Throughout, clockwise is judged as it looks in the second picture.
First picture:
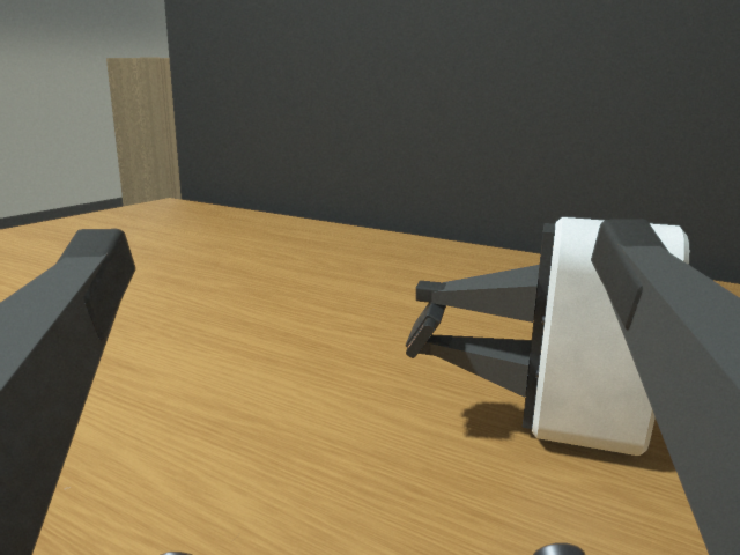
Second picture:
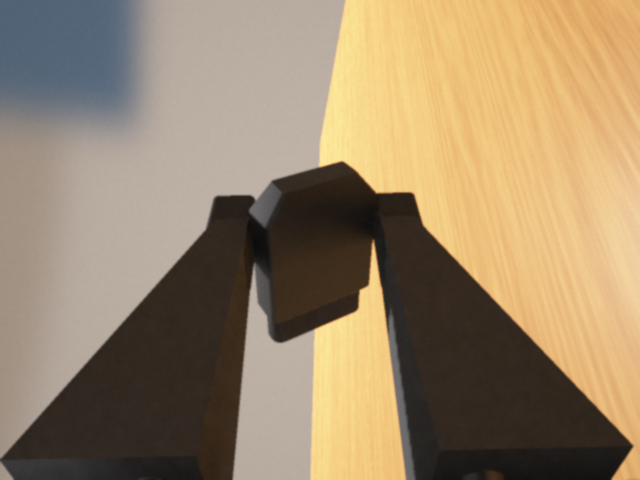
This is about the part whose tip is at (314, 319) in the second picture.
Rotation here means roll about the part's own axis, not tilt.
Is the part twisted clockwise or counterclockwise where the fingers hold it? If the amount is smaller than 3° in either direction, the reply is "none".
Counterclockwise

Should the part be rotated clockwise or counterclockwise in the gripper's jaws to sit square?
Clockwise
